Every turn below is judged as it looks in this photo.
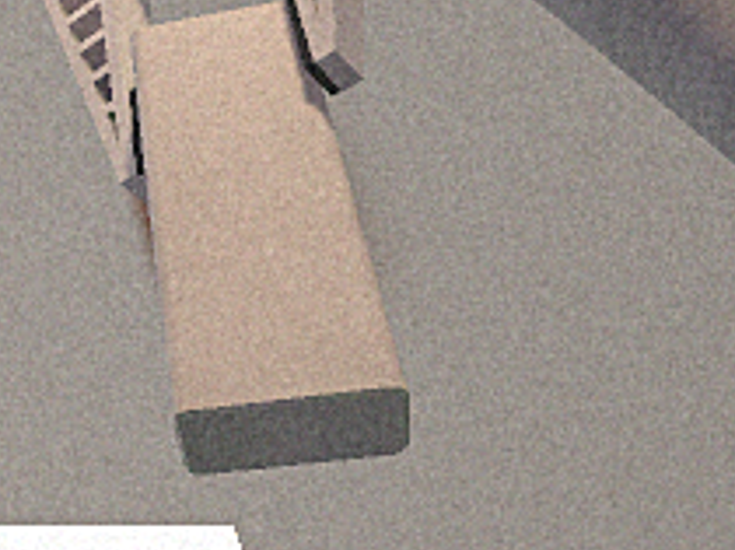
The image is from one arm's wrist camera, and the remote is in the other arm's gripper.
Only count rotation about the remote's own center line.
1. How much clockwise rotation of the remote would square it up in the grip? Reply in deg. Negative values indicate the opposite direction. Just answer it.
-29.4
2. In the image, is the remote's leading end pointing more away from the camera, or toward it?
toward
